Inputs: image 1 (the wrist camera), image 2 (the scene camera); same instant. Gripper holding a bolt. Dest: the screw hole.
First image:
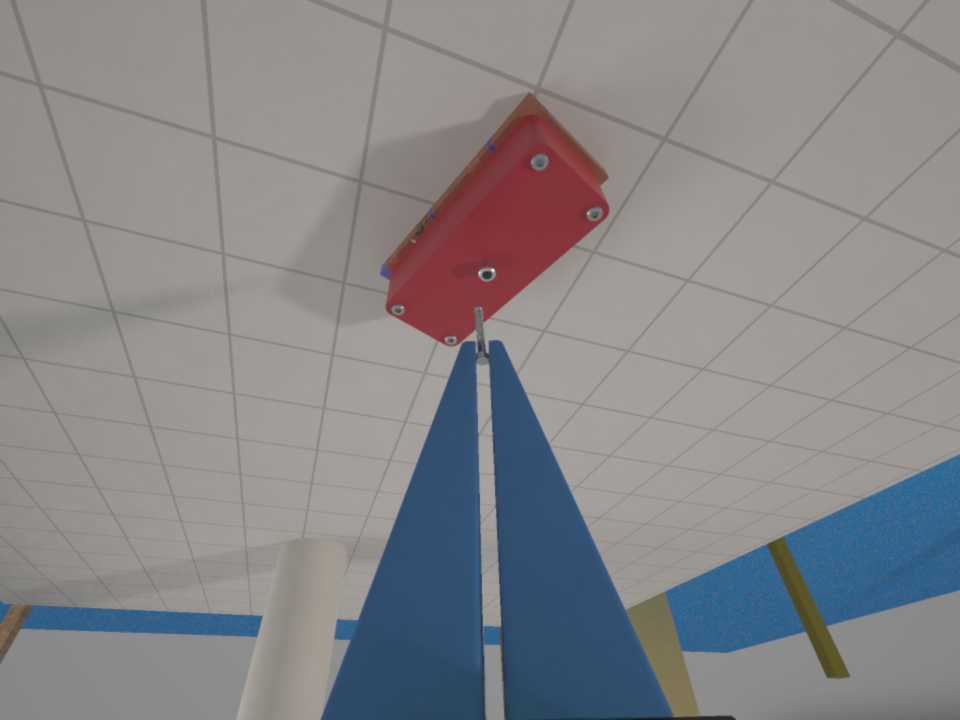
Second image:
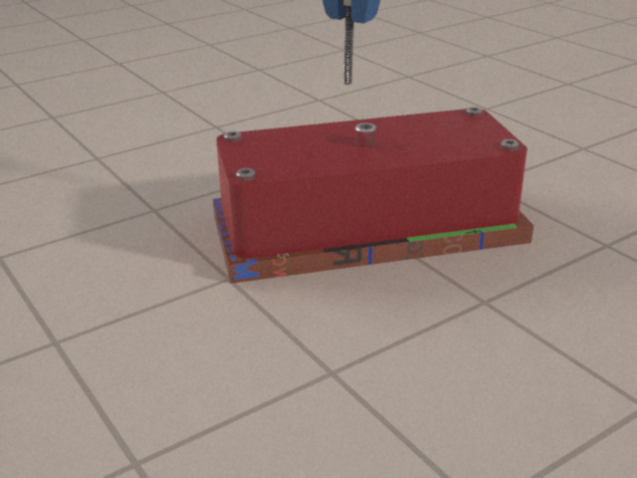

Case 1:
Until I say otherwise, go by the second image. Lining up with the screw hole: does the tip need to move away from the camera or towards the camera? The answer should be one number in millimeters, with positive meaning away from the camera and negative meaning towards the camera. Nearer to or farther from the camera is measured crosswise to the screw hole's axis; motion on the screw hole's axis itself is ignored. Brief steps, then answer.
The second image: tip at (347, 83), screw hole at (365, 126)
The first image: tip at (478, 309), screw hole at (487, 275)
Let g be the gap along the axis, d the offset away from the second image's camera, and s the offset to the right in the second image
s ≈ -6.0 mm
In the second image it looks 13.3 mm out along the axis: 0.92 g + 0.38 d = 13.3
In the first image it looks 12.8 mm out along the axis: 0.6 g - 0.69 d - 0.39 s = 12.8
Solving: g = 15.2 mm, d = -1.9 mm
Answer: 1.9
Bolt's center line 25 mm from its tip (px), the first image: (482, 356)
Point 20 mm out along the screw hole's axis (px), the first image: (489, 308)
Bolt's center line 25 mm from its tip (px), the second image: (350, 2)
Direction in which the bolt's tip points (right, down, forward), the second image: [-0.01, 0.86, 0.51]
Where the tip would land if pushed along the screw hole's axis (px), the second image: (347, 128)
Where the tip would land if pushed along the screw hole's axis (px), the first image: (477, 284)
